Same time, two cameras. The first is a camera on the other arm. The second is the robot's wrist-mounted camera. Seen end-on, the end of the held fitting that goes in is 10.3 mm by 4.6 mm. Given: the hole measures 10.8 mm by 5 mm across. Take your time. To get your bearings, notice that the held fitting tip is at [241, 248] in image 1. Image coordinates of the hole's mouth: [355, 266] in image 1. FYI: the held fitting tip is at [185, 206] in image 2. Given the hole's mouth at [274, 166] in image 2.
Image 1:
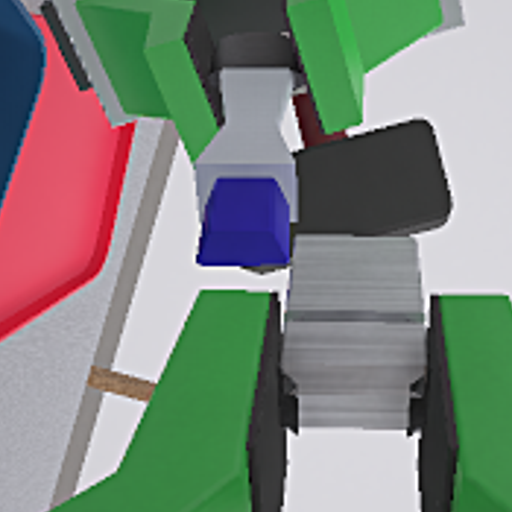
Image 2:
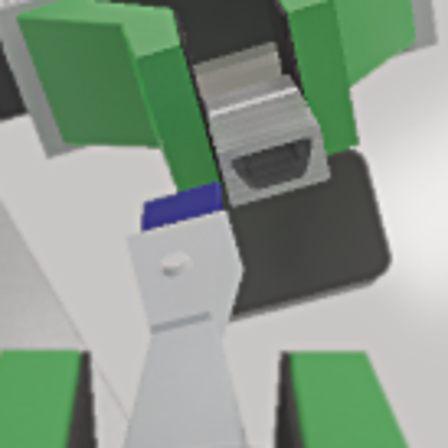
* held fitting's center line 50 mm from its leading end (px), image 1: [256, 87]
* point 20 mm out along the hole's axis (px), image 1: [356, 185]
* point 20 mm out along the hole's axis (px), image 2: [301, 232]
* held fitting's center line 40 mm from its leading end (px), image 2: [184, 385]
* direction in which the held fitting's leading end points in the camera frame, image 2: [-0.04, -0.60, 0.80]
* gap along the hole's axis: 1 mm
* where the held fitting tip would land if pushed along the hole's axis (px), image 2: [185, 205]
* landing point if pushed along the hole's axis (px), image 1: [241, 250]

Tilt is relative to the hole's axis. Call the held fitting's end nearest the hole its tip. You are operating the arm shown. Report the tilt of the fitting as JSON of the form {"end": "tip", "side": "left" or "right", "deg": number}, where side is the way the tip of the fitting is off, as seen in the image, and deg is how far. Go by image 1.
{"end": "tip", "side": "right", "deg": 4.2}

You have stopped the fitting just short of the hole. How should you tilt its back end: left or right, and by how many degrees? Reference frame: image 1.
Right, 4.2°
